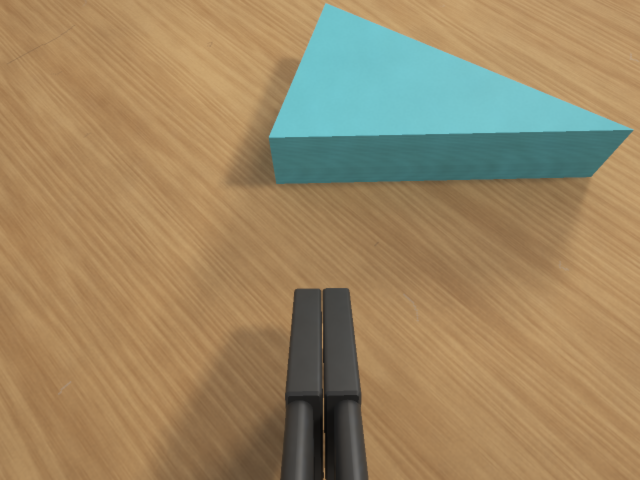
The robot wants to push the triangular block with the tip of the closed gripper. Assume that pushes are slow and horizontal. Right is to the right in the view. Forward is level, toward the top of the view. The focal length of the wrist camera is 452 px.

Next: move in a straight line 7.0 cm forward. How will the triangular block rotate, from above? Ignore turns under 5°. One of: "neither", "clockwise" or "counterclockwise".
clockwise

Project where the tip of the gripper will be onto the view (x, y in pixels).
(320, 108)

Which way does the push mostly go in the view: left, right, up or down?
up

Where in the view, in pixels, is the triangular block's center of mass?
(398, 111)
